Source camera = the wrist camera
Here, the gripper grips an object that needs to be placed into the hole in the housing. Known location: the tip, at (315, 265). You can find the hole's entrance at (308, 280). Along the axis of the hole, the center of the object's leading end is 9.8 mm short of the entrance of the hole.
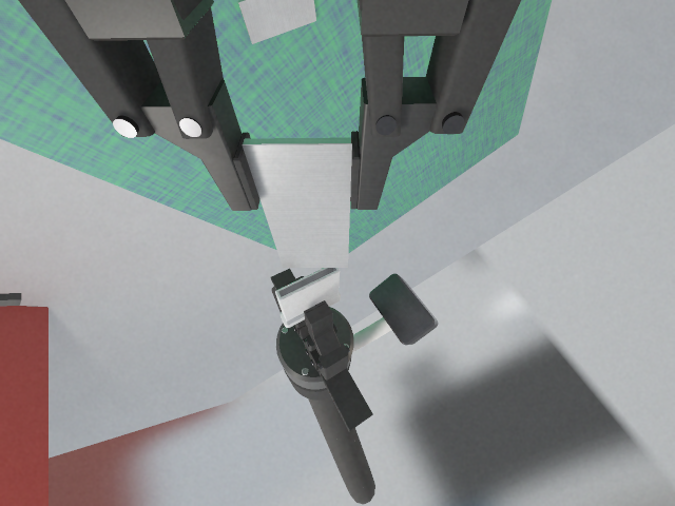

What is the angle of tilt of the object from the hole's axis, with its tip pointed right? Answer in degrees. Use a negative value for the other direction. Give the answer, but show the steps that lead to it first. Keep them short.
Tip at (315, 265)
50 mm back along its center line: (303, 180)
If it were straight, that would be at (310, 180)
The difference has a component of 6.8 px left
At about 3.2 px/mm, that's 6.8 / 3.2 = 2.1 mm
Its tail end leans asin(2.1 / 50) = 2° that way, so its tip points right
Answer: 2

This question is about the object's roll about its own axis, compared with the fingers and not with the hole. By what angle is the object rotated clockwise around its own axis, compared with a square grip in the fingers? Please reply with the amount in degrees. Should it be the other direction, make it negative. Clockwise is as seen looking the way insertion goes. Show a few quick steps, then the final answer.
Across its tip, its midline runs from (283, 265) to (347, 265)
Square in the fingers, that would run from (283, 265) to (347, 265)
So it's rolled about 0°
Answer: 0

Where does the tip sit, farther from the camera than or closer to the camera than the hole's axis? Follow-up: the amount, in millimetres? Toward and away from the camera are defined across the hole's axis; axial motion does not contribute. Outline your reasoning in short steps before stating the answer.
Tip at (315, 265), hole at (308, 280)
Gap along the axis ≈ 9.8 mm
Pushed straight in, it lands at (316, 275)
Its miss has a component of 3.9 px farther from the camera
Scale that way ≈ 1.79 px/mm
Offset = 3.9 / 1.79 = 2.2 mm
Answer: 2.2 mm farther

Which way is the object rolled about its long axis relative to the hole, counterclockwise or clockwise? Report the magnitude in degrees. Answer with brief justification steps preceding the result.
Across its tip, its midline runs from (283, 265) to (347, 265)
Matched to the hole, that would run from (286, 279) to (343, 251)
So it's rolled about 31° clockwise
Answer: 31 degrees clockwise

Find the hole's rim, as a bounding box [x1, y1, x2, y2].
[278, 265, 336, 297]

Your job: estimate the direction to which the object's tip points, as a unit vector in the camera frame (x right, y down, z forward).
[0.01, 0.57, 0.82]
